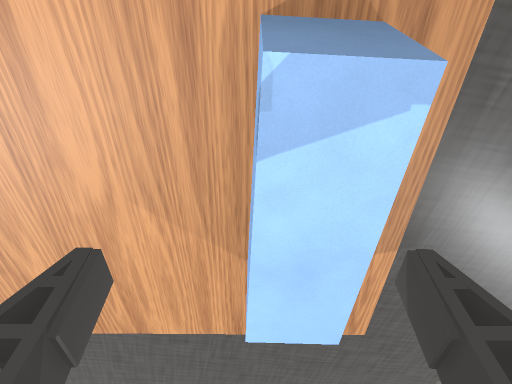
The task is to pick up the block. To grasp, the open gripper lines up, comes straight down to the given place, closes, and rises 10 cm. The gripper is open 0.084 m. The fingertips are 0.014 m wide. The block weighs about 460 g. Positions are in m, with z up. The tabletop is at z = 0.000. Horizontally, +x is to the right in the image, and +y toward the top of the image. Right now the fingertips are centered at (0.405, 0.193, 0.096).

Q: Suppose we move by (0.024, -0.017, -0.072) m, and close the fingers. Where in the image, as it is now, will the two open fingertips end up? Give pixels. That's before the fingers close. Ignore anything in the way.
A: (218, 173) and (389, 174)

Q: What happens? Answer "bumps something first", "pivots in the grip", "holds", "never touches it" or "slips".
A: holds
